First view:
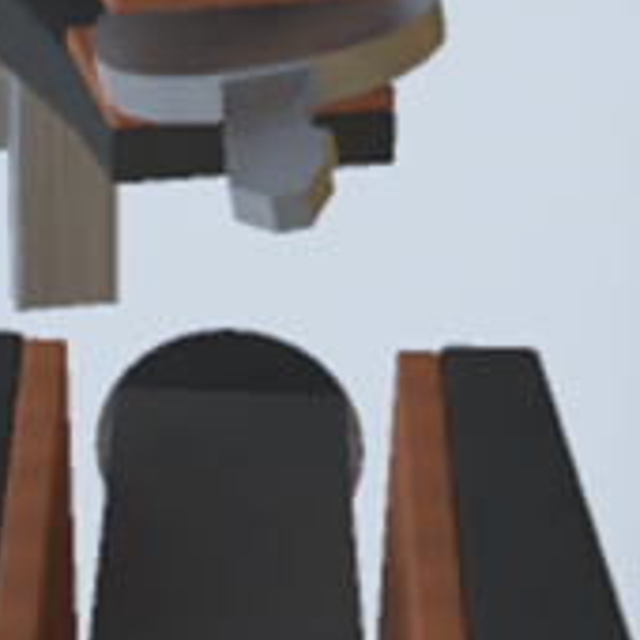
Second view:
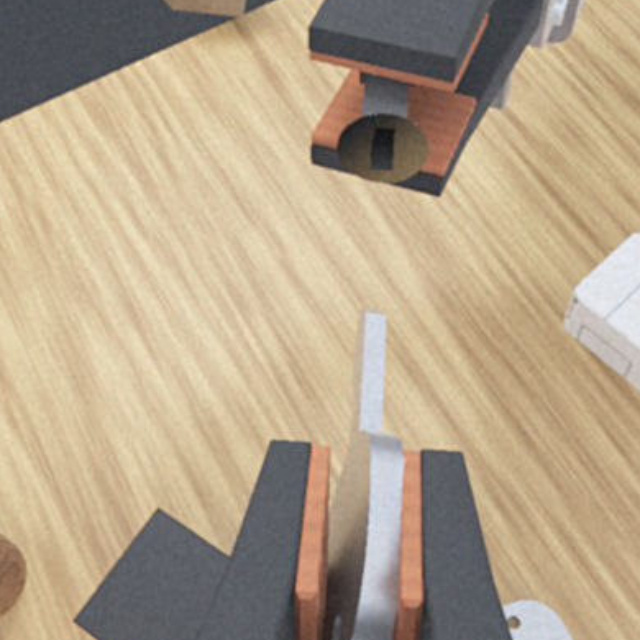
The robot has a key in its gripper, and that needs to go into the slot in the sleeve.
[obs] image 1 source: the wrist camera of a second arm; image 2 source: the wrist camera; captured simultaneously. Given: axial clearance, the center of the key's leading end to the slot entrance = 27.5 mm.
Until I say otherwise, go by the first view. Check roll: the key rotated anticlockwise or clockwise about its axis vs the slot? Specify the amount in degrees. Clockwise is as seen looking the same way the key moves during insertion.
12° clockwise
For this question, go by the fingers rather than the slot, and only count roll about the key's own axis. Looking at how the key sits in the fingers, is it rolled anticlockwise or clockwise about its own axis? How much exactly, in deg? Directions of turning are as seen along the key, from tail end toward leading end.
12° clockwise
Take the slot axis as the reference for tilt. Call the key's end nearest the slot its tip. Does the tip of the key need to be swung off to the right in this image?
No.
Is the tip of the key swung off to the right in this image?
Yes.
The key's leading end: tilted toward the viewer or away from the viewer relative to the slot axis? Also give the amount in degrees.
1° toward
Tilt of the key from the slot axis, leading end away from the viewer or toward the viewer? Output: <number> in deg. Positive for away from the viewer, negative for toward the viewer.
-1
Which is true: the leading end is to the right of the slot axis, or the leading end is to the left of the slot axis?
right
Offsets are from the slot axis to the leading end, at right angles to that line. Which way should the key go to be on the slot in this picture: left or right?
left
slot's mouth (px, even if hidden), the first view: (229, 449)
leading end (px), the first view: (291, 212)
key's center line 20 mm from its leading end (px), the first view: (275, 95)
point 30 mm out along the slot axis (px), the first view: (232, 197)
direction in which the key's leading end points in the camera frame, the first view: [-0.06, 0.27, -0.96]
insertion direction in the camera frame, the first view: [-0.09, 0.28, -0.96]
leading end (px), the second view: (370, 314)
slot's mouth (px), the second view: (382, 149)
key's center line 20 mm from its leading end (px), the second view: (363, 447)
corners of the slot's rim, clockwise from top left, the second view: (372, 127), (395, 128), (392, 170), (370, 169)
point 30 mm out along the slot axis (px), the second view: (371, 312)
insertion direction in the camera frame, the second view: [0.10, -0.75, 0.66]
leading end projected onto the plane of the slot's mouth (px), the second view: (380, 167)
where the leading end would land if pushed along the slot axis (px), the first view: (301, 448)
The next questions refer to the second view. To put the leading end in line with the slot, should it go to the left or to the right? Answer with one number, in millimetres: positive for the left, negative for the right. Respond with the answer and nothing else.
-0.1
